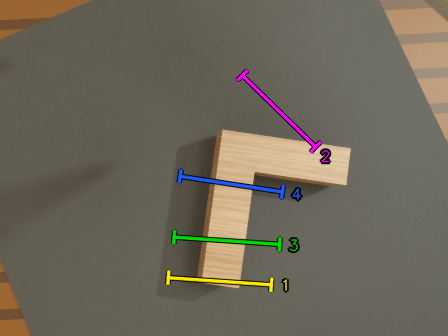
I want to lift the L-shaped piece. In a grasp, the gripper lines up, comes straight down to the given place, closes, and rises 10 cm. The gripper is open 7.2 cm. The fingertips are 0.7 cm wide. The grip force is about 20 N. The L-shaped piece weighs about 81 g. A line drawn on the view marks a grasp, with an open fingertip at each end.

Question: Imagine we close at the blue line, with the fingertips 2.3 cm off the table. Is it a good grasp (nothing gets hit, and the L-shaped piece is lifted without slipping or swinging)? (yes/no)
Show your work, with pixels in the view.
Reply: Open fingertips: (180, 176) and (282, 191)
Way in: clear.
The fingers overlap it by 0.9 cm from their tips.
Width at the pads: 2.4 cm
Once gripped, the pads press on it head-on.
Weight: about 81 g
Center of mass: (253, 190), 1.6 cm horizontally from the middle of where it's gripped
The pads can hold that.
Answer: yes
